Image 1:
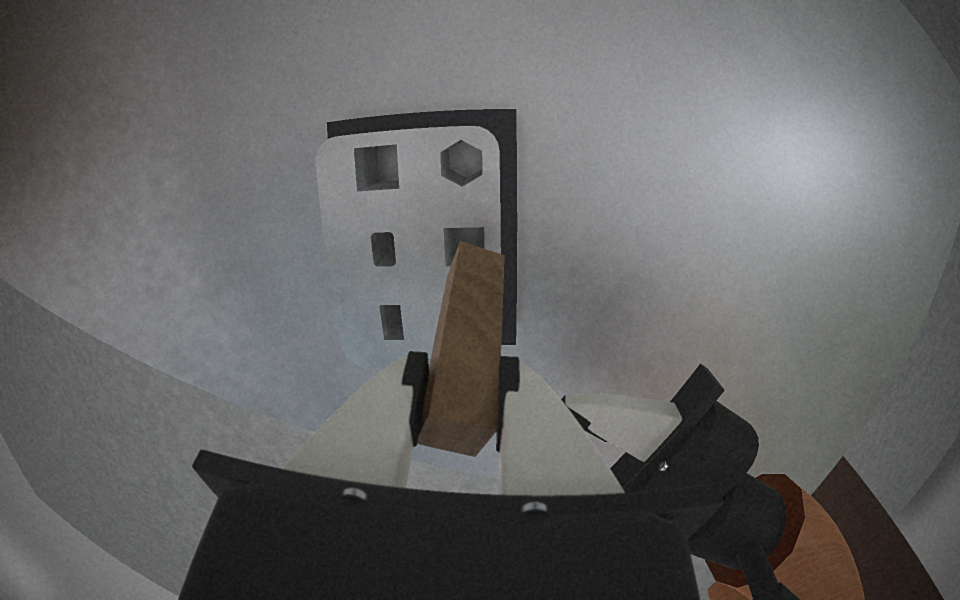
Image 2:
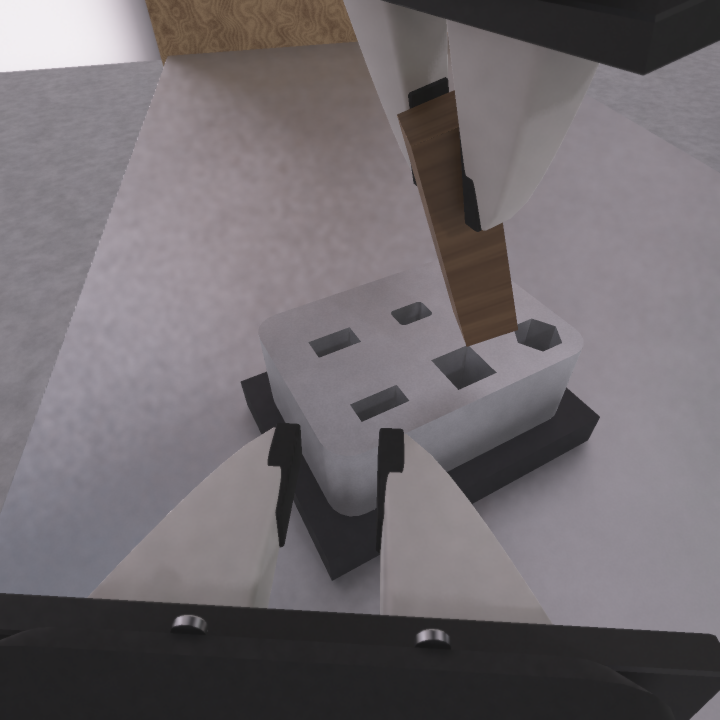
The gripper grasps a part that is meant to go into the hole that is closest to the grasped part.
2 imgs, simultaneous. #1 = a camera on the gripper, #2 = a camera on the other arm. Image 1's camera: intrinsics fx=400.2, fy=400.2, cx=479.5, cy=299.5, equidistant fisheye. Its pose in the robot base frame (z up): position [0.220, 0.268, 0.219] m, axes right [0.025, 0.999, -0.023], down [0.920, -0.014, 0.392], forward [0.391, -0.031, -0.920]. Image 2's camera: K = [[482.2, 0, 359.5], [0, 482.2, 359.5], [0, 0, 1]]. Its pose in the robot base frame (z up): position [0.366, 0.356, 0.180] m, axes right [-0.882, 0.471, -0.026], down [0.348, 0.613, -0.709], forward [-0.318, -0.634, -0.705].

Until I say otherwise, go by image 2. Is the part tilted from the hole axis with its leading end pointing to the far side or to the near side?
Far side

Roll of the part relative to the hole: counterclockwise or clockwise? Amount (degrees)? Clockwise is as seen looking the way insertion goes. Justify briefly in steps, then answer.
Across its leading end, its midline runs from [459, 328] to [509, 312]
Matched to the hole, that would run from [463, 334] to [504, 306]
So it's rolled about 21° clockwise
Final answer: 21° clockwise

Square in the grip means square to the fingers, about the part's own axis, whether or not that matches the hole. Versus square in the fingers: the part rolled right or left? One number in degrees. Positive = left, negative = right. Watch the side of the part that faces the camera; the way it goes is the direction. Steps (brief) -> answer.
Across its leading end, its midline runs from [459, 328] to [509, 312]
Square in the fingers, that would run from [462, 333] to [505, 307]
So it's rolled about 18° left
Final answer: +18

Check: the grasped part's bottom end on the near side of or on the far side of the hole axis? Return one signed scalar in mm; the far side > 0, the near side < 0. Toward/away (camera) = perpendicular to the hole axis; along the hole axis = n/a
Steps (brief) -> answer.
Image 2: leading end at [484, 320], hole at [463, 366]
Image 1: leading end at [475, 265], hole at [464, 247]
Let g be the gap along the axis, d the offset away from image 2's camera, and s the offset to the right in image 2
s ≈ 4.3 mm
In image 2 it looks 17.1 mm out along the axis: 0.71 g + 0.7 d - 0.01 s = 17.1
In image 1 it looks 5.7 mm across the axis (right is positive): -0.86 d + 0.51 s = 5.7
Solving: g = 28.2 mm, d = -4.1 mm
Final answer: -4.1

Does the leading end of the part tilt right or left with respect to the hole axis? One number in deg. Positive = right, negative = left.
+15
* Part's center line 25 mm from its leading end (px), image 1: [469, 308]
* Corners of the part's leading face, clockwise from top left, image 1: [460, 240], [504, 255], [488, 288], [447, 275]
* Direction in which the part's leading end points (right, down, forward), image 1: [0.07, -0.67, 0.74]
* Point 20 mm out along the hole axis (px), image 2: [470, 328]
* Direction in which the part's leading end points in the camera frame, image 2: [0.33, 0.59, 0.74]
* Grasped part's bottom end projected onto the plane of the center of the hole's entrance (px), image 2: [473, 375]
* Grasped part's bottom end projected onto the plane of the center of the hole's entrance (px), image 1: [477, 246]

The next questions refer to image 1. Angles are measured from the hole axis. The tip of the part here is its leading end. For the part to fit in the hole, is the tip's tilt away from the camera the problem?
No

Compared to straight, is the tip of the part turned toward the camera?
Yes
